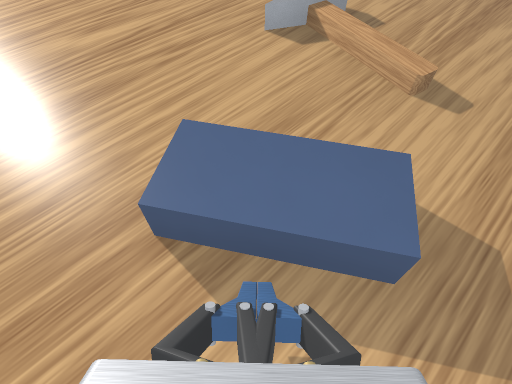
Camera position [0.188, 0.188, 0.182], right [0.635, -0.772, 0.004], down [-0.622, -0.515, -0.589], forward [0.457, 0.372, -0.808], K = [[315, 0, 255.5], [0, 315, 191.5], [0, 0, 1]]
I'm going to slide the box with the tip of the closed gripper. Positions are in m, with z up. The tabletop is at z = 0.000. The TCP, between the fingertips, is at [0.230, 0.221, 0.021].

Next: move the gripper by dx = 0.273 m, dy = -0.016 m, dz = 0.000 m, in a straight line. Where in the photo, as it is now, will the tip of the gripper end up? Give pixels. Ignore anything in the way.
[466, 67]

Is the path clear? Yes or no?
No
